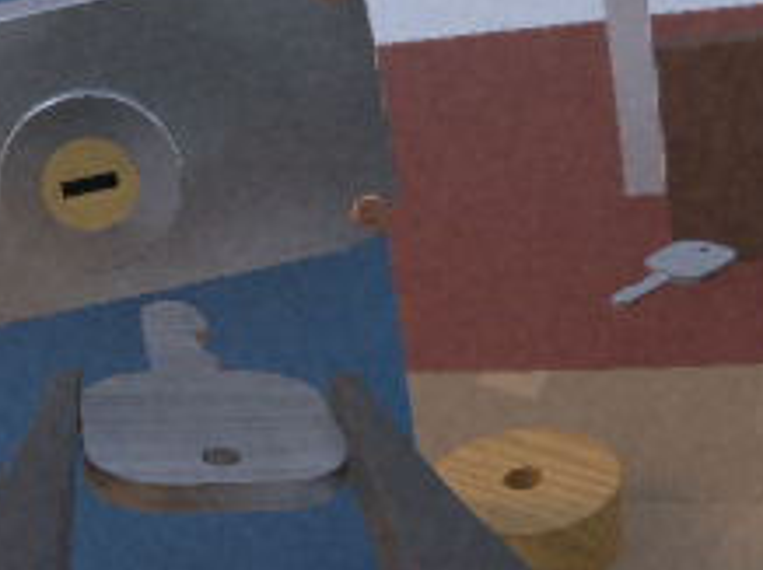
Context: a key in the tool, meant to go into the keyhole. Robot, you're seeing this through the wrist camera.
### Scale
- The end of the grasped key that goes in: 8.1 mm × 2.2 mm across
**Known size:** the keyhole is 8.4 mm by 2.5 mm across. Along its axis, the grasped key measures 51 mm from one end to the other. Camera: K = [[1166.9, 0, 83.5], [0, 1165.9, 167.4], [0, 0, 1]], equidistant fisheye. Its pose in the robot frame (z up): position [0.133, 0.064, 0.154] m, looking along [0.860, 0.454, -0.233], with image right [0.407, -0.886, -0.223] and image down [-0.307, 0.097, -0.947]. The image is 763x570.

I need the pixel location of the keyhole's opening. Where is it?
(89, 184)

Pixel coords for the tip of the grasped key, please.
(169, 307)

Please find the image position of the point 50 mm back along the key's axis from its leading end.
(226, 491)

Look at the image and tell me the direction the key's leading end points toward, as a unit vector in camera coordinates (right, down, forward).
[-0.04, -0.23, 0.97]

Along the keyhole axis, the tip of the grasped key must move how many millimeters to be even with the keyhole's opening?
Can't tell exactly from nearly end-on: roughly 9 to 27 mm. A side view would settle it.

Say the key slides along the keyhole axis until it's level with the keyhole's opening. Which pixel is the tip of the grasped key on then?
(160, 258)

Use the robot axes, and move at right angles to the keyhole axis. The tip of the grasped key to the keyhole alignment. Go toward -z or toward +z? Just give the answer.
+z

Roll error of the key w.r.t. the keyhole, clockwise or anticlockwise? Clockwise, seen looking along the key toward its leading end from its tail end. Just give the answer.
clockwise

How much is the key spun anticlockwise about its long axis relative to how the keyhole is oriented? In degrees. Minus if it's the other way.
-13.6

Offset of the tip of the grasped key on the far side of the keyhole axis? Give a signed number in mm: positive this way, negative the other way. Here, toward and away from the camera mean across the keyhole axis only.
12.4

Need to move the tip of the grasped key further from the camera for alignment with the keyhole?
no

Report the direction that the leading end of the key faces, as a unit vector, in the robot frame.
[0.89, 0.45, 0.00]

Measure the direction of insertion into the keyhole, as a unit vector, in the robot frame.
[0.91, 0.41, 0.00]

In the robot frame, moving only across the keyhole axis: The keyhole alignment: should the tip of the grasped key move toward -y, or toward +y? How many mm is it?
+y, 7.1 mm

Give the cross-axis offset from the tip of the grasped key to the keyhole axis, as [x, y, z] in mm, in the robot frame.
[-3.2, 7.1, 13.4]

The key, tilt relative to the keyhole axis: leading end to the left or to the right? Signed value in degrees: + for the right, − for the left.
-2.6
